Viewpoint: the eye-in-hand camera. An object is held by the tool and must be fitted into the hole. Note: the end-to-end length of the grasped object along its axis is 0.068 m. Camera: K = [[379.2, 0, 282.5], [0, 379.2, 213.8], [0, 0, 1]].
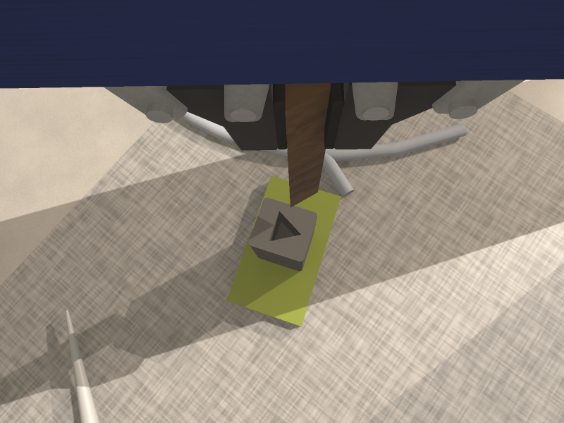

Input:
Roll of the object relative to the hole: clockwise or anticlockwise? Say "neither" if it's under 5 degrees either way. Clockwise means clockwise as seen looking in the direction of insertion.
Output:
anticlockwise
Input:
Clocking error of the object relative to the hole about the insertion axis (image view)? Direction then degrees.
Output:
CCW 18 deg
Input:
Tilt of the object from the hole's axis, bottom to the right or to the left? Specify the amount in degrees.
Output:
0 degrees
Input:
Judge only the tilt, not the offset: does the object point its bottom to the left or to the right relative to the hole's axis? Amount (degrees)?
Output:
0 degrees
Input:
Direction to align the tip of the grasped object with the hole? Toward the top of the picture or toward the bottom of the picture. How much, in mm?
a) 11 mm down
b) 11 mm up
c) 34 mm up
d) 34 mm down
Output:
a
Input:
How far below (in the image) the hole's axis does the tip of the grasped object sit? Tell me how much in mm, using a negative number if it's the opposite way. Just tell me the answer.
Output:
-11
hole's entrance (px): (283, 228)
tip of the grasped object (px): (299, 192)
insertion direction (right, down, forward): [0.04, 0.26, 0.97]
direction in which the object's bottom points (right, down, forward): [0.03, 0.25, 0.97]
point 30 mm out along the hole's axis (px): (279, 207)
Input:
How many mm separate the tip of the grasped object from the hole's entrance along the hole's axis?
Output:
Can't tell exactly when looking along the axis: roughly 4 to 20 mm. A look from the side would help.
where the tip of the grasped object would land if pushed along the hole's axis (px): (299, 200)
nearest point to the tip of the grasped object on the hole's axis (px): (282, 222)
